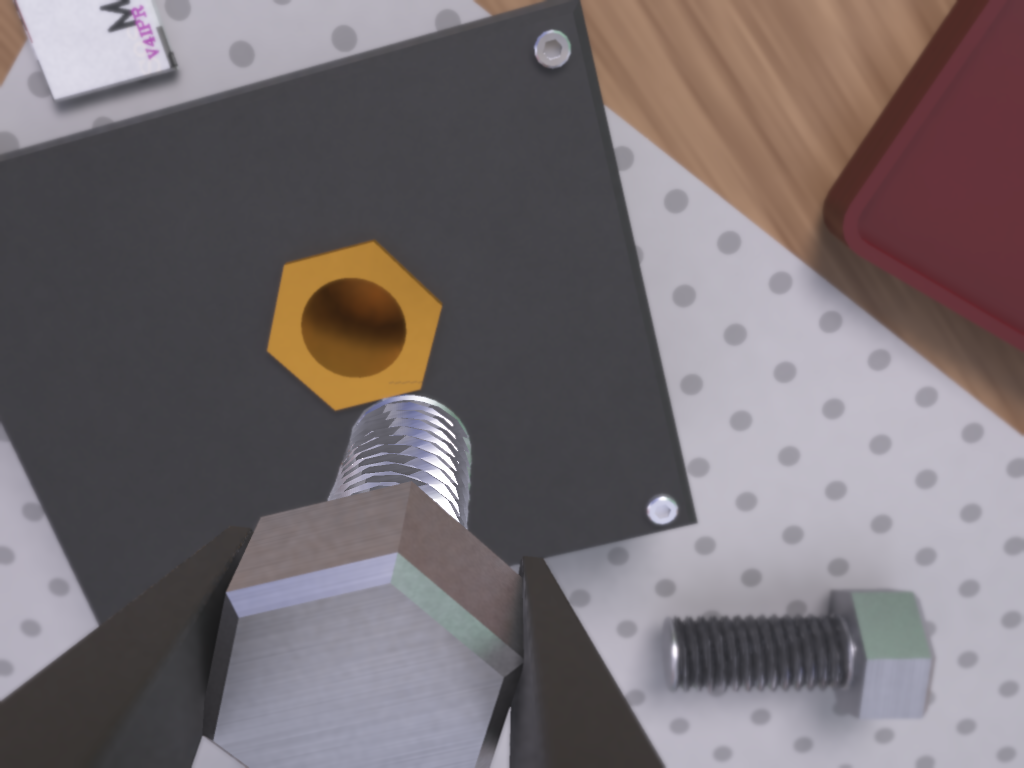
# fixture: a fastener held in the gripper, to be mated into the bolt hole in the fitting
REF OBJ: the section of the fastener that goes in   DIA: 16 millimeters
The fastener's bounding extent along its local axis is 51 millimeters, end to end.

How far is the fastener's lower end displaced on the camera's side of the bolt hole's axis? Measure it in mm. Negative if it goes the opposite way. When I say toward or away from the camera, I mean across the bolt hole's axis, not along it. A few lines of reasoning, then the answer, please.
Tip at x=411, y=448, bolt hole at x=353, y=328
Gap along the axis ≈ 34.5 mm
Pushed straight in, it lands at x=430, y=357
Its miss has a component of 3.3 px further from the camera
Scale that way ≈ 5.95 px/mm
Offset = 3.3 / 5.95 = 0.6 mm
Final answer: -0.6

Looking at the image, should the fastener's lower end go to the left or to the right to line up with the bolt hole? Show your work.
Tip at x=411, y=448, bolt hole at x=353, y=328
Gap along the axis ≈ 34.5 mm
Pushed straight in, it lands at x=430, y=357
Its miss has a component of 81.8 px to the right
Scale that way ≈ 6.38 px/mm
Offset = 81.8 / 6.38 = 12.8 mm
Final answer: Left
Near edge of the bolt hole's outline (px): x=368, y=280
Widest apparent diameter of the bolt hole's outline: 106 px
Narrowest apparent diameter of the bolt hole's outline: 98 px
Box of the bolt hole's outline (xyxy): [301, 278, 406, 377]
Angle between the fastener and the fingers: 0 deg
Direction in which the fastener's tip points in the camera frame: [0.00, -0.37, 0.93]
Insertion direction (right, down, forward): [0.00, -0.37, 0.93]
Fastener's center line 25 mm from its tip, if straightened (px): x=390, y=548
